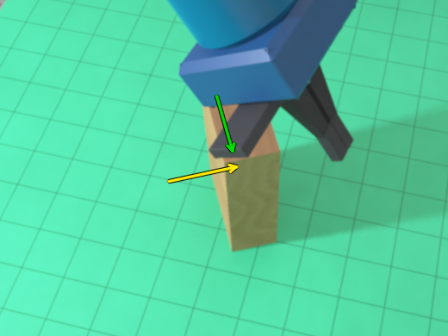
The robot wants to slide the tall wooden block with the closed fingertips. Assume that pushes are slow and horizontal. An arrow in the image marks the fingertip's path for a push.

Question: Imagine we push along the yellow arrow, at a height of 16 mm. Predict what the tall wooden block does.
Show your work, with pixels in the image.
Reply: The push goes from (168, 181) to (236, 166).
In the image, it goes mostly right.
The center of mass is at (240, 161). Projected to the push's height, it's at (241, 191).
The push's line passes above the center of mass.
Pushing right, above the center of mass, turns it clockwise.
Answer: It slides, and turns clockwise by about 30° (seen from above).
